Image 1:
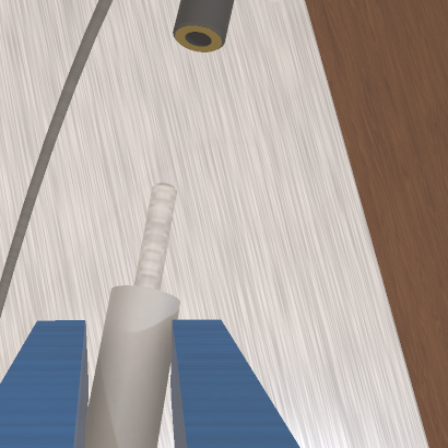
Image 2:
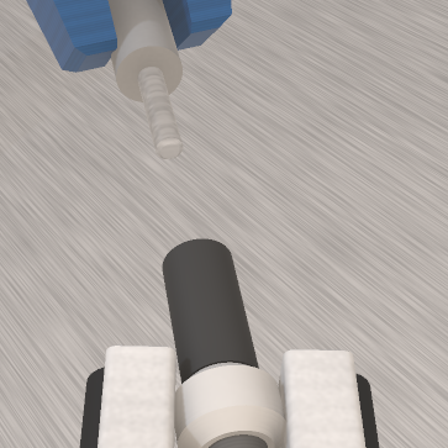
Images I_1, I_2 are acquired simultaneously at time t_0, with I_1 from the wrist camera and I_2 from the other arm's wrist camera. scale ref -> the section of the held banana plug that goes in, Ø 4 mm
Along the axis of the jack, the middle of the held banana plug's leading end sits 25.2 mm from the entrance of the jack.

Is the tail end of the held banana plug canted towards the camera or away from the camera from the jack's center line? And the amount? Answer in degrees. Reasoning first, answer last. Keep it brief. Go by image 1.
Tip at (165, 186)
30 mm back along its center line: (131, 377)
If it were straight, that would be at (120, 375)
The difference has a component of 0.9 px towards the camera
At about 0.74 px/mm, that's 0.9 / 0.74 = 1.2 mm
Its tail end leans asin(1.2 / 30) = 2° that way, so its tip points away from the camera
=> towards, 2°

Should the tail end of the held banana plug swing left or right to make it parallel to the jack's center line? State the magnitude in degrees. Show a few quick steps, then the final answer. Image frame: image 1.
Tip at (165, 186)
30 mm back along its center line: (131, 377)
If it were straight, that would be at (120, 375)
The difference has a component of 10.2 px right
At about 6.97 px/mm, that's 10.2 / 6.97 = 1.5 mm
Its tail end leans asin(1.5 / 30) = 3° that way, so its tip points left
=> left, 3°

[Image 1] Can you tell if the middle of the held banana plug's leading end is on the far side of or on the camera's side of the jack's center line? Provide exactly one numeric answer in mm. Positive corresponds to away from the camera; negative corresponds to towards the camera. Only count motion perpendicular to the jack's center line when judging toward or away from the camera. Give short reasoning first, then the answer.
Image 1: tip at (165, 186), jack at (198, 39)
Image 2: tip at (170, 151), jack at (196, 262)
Let g be the gap along the axis, d the offset away from image 1's camera, and s the offset to the right in image 1
s ≈ 0.2 mm
In image 1 it looks 23.1 mm out along the axis: 0.86 g + 0.52 d = 23.1
In image 2 it looks 16.2 mm out along the axis: 0.72 g - 0.68 d + 0.09 s = 16.2
Solving: g = 25.1 mm, d = 2.8 mm
=> 2.8
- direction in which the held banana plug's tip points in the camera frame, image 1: [0.19, -0.91, 0.36]
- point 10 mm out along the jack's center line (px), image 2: (185, 207)
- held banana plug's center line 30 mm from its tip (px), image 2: (137, 30)
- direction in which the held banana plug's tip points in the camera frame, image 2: [0.17, 0.76, -0.62]
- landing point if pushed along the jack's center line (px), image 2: (195, 278)
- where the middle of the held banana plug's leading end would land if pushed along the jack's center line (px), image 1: (197, 48)

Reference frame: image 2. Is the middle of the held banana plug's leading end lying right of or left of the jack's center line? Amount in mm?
left, 0.6 mm

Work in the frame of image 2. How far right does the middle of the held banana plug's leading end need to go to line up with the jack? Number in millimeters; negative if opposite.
0.6
